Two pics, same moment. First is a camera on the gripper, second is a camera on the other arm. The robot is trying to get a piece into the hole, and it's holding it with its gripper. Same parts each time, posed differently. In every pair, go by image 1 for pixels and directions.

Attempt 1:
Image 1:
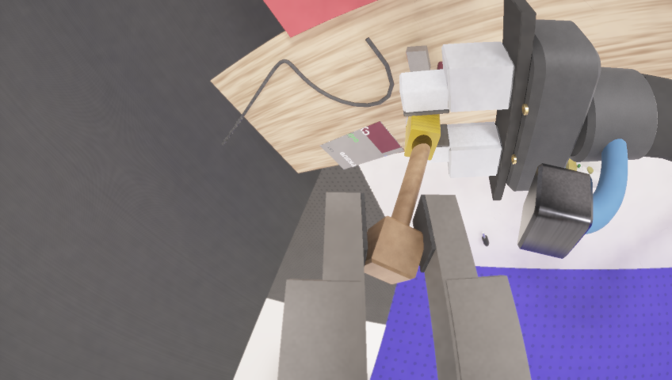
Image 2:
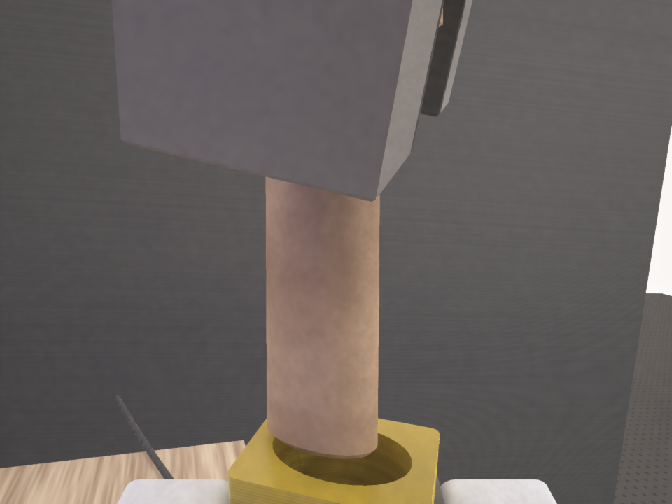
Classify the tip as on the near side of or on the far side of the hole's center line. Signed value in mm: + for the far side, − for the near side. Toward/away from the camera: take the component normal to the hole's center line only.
2.2

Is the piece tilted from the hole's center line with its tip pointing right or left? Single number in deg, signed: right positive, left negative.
11

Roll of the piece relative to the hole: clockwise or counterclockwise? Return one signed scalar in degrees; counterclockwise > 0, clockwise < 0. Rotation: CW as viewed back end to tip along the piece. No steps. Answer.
-18
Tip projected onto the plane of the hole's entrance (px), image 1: (421, 148)
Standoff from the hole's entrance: 1.0 mm

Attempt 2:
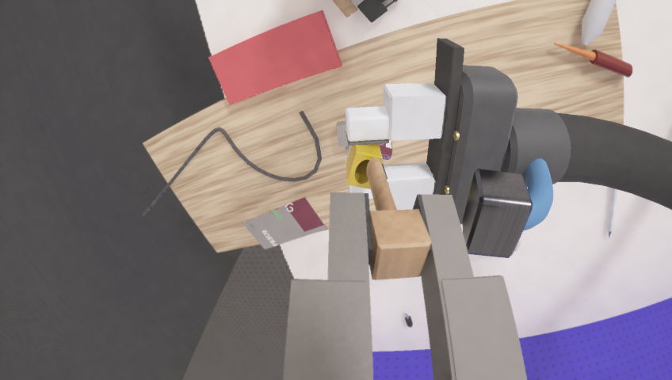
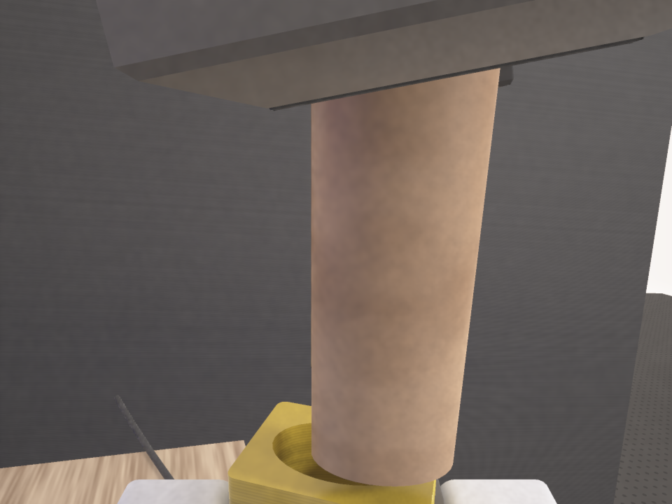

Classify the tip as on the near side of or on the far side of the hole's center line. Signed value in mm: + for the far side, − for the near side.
-3.1

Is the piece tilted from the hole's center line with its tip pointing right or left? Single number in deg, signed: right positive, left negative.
-4

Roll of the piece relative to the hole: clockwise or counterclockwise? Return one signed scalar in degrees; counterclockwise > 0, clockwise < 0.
12
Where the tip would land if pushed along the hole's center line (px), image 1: (373, 165)
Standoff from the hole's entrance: 2.5 mm
